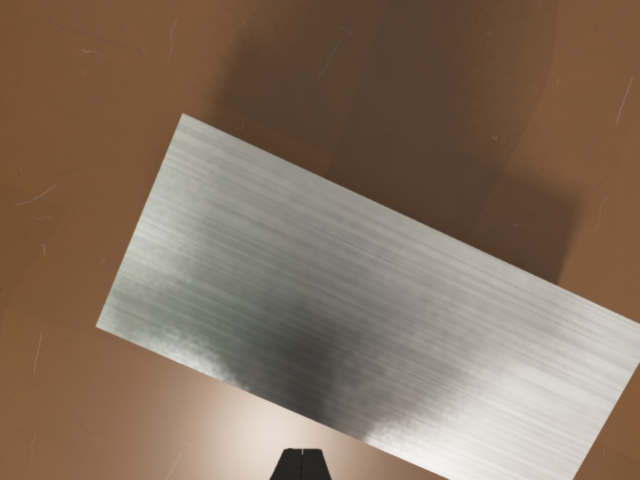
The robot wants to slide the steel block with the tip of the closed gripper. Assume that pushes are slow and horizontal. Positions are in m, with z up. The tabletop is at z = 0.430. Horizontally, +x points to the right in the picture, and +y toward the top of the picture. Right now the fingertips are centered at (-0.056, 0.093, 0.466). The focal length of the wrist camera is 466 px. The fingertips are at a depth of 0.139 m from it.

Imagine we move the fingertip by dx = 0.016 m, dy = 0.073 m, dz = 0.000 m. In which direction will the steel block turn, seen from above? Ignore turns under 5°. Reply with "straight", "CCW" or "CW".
CW

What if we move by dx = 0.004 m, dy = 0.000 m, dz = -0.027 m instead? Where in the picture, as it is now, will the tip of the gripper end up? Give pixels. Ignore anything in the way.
(318, 410)

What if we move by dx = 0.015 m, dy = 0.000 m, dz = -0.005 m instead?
(352, 444)

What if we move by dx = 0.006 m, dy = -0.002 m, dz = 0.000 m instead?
(322, 459)

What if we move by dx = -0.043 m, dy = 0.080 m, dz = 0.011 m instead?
(131, 187)
